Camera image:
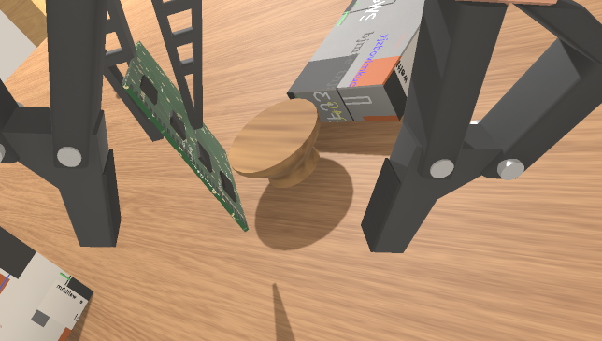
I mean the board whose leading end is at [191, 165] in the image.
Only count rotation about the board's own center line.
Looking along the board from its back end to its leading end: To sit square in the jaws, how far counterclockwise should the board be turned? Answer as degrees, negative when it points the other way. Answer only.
21
